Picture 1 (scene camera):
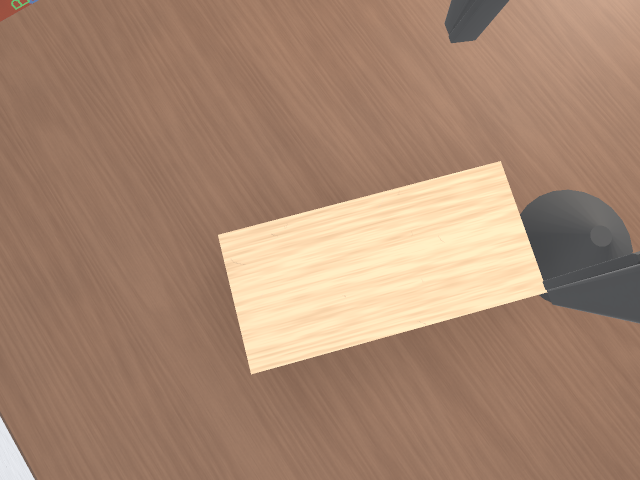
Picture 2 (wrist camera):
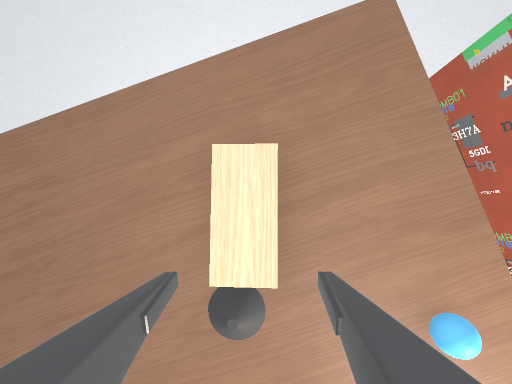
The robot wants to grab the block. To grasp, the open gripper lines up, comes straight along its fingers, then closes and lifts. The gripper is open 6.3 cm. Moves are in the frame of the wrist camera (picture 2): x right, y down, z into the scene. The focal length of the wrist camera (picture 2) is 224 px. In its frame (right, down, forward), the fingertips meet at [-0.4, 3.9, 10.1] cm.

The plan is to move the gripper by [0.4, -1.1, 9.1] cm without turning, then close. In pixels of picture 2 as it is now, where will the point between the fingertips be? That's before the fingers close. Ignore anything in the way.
[256, 224]

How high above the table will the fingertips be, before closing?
2.2 cm

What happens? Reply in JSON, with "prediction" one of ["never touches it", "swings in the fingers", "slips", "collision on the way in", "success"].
{"prediction": "collision on the way in"}
